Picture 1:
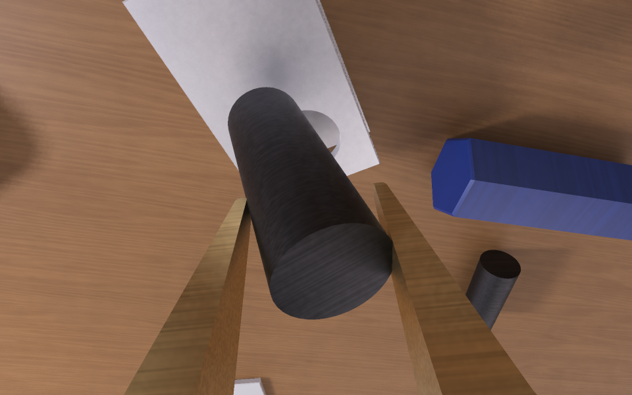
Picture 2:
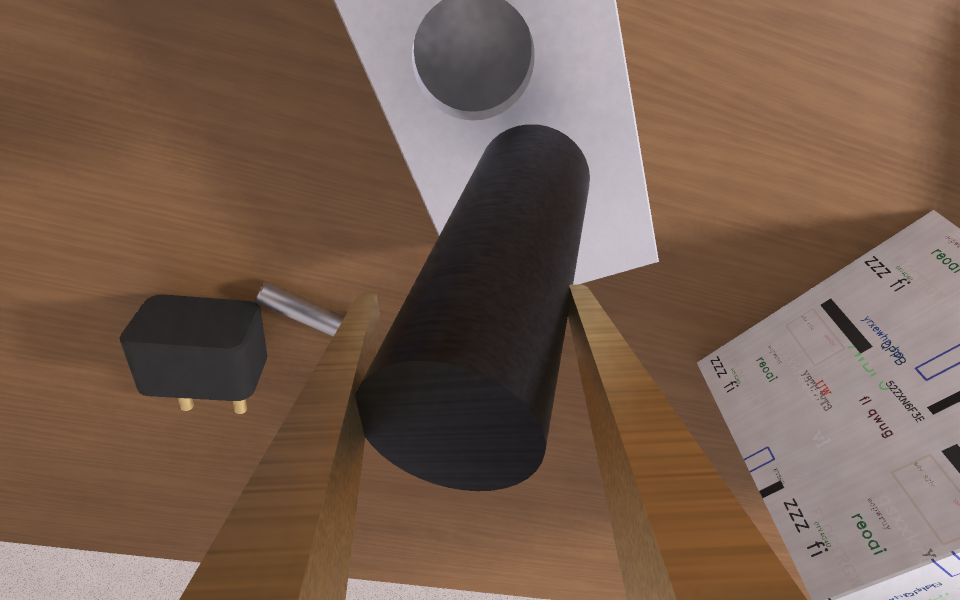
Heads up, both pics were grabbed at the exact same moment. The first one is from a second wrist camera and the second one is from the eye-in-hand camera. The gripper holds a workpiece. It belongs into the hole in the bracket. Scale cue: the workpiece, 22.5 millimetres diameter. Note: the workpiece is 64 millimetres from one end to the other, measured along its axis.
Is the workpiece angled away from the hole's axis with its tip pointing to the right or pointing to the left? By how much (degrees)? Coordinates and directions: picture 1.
left, 15°
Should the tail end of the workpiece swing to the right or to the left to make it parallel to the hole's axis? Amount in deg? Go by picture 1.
left, 15°
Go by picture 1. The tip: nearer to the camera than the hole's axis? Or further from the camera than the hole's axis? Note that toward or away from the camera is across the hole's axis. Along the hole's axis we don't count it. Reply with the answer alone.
nearer
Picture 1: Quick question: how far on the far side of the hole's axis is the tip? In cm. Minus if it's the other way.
-1.57
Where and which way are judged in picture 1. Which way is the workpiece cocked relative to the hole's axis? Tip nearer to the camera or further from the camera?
further
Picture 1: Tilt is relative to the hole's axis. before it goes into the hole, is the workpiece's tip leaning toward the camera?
no
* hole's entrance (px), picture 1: (307, 141)
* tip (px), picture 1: (265, 123)
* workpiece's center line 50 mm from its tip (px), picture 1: (311, 224)
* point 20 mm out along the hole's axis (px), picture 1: (308, 171)
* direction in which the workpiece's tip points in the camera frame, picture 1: [-0.29, -0.56, 0.78]
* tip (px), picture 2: (533, 178)
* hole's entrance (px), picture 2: (473, 60)
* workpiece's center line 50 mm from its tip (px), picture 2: (475, 347)
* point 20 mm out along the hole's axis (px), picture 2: (476, 91)
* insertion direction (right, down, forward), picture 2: [-0.04, -0.62, 0.79]
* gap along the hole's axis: 1.84 cm
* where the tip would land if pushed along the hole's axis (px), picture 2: (524, 142)
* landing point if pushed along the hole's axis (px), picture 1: (269, 99)
